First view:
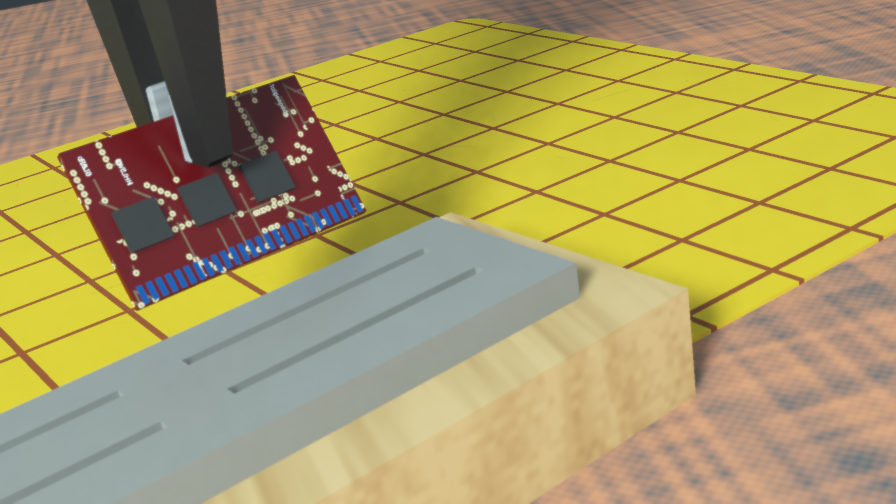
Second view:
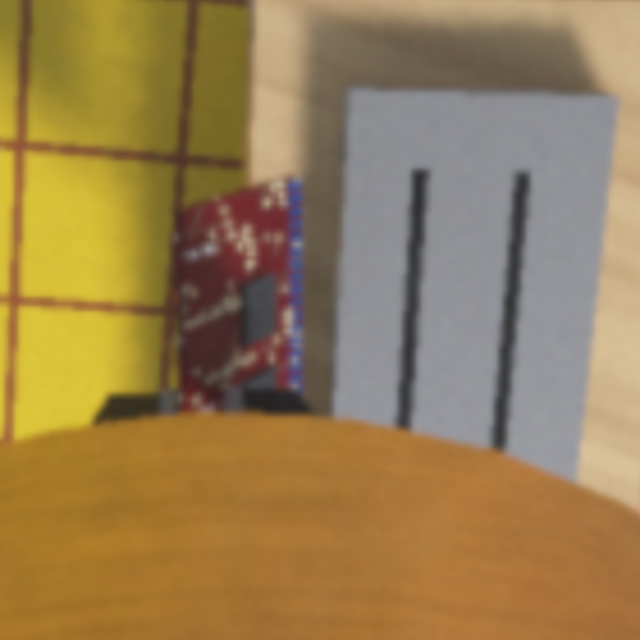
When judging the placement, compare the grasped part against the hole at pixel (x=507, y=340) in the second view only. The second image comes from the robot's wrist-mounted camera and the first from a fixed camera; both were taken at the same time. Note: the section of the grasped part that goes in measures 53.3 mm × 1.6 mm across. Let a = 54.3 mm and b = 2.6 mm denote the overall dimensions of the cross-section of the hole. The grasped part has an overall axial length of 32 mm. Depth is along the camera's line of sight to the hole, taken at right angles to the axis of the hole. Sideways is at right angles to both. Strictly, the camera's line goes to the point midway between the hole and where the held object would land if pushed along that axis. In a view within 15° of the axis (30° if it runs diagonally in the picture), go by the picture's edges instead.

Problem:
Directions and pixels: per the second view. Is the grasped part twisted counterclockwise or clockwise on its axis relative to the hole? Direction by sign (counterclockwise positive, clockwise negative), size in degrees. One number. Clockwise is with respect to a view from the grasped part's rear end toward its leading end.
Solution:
3
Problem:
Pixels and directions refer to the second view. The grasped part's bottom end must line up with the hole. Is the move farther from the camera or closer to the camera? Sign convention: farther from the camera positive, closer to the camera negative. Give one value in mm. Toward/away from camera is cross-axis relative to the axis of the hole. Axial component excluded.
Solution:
17.5
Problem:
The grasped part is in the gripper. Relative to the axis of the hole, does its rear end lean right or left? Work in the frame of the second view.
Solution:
left
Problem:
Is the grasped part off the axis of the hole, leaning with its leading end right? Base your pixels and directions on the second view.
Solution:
yes
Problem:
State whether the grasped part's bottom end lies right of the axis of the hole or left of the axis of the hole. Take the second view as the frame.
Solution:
left
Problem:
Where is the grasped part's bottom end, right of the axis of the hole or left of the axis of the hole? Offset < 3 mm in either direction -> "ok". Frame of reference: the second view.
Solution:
left
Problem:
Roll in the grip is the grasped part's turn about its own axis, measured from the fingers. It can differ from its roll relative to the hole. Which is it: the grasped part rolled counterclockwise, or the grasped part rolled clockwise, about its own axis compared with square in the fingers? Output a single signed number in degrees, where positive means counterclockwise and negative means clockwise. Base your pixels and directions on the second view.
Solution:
0
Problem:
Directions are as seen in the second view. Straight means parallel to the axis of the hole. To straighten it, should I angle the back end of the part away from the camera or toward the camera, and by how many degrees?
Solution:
Away from the camera, 18 degrees
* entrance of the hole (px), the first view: (363, 325)
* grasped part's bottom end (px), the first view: (258, 258)
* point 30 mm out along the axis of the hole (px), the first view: (331, 165)
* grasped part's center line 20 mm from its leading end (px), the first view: (211, 168)
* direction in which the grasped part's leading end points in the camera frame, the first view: [0.47, 0.88, -0.06]
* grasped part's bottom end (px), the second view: (297, 345)
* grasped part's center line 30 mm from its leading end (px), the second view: (192, 403)
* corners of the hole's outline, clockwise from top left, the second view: (514, 171), (531, 171), (501, 497), (486, 496)
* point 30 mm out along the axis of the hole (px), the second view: (562, 406)
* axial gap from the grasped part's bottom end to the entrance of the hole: 4.3 mm
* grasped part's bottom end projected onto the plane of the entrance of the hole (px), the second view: (295, 337)
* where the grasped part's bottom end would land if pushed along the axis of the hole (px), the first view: (263, 278)
